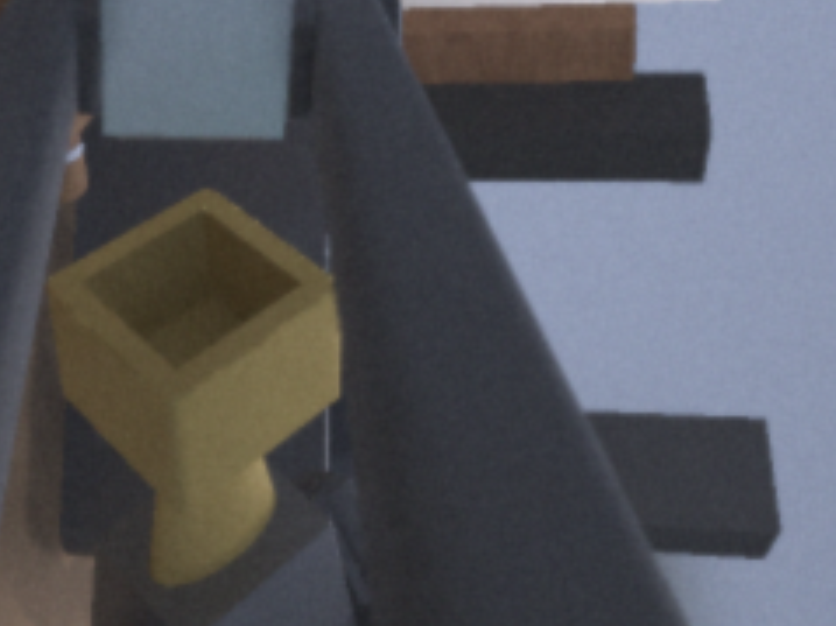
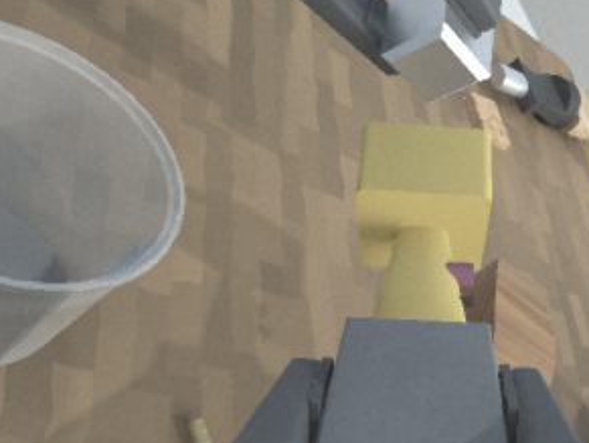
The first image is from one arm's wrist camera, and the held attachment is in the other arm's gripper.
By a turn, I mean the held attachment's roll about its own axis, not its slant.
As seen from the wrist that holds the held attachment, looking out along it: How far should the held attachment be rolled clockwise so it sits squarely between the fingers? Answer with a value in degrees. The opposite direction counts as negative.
0

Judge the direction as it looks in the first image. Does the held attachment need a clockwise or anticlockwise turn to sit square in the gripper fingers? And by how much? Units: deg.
0°

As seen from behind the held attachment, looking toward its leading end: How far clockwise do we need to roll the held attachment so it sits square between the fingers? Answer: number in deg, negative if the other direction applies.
0

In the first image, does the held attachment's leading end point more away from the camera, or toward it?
toward

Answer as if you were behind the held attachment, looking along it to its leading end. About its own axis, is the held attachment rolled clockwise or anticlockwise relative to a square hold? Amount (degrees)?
0°
